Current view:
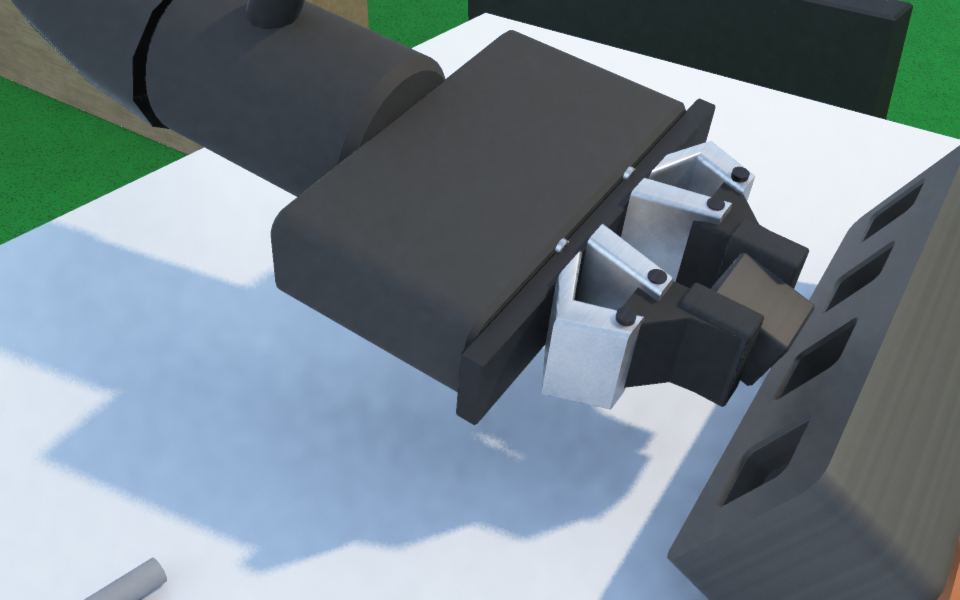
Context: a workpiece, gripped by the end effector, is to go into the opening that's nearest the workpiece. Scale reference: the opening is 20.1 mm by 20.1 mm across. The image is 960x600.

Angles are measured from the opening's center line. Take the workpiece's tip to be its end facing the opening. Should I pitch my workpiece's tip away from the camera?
Yes.
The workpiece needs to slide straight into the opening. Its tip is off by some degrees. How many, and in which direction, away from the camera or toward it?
6 degrees, toward the camera.
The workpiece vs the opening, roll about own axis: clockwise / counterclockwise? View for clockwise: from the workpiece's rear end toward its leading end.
clockwise
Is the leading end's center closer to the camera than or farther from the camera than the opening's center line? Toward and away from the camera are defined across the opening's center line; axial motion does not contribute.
closer
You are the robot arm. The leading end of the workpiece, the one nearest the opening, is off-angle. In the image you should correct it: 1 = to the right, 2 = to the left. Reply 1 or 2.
2
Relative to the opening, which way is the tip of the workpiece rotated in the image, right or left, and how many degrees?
Right, 8 degrees
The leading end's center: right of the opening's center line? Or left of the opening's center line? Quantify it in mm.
3.5 mm left
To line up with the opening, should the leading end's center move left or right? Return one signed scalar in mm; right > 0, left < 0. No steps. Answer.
3.5
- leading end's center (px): (783, 347)
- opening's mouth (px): (815, 359)
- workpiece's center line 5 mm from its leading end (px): (766, 334)
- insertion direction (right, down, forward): [0.70, 0.71, 0.01]
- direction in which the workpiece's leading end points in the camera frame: [0.78, 0.62, -0.13]
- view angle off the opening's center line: 75 degrees
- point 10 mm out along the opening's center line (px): (786, 330)
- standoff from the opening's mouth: 7.9 mm
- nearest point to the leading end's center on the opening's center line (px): (792, 336)
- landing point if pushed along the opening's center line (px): (806, 370)
